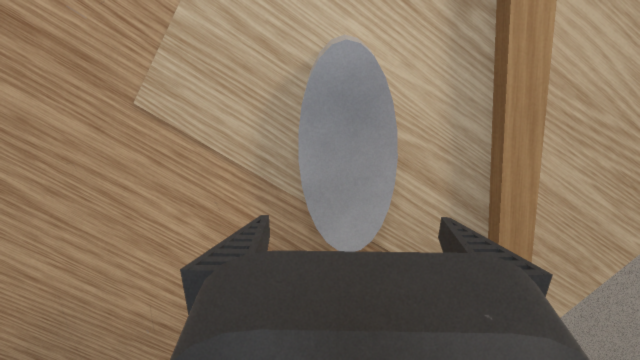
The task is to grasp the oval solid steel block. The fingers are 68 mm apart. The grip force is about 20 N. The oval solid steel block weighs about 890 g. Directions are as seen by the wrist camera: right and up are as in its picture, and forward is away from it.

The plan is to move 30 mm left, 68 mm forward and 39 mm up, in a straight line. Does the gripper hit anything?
Yes.
